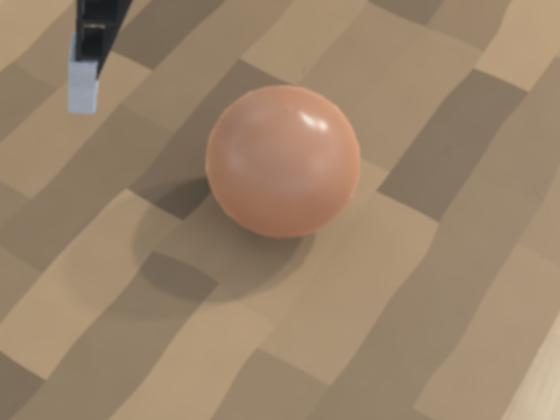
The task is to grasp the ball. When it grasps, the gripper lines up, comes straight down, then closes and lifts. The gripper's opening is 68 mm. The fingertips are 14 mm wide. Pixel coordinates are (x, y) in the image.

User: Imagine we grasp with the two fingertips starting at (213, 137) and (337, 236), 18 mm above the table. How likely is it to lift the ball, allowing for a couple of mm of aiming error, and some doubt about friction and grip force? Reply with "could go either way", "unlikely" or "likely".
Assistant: likely
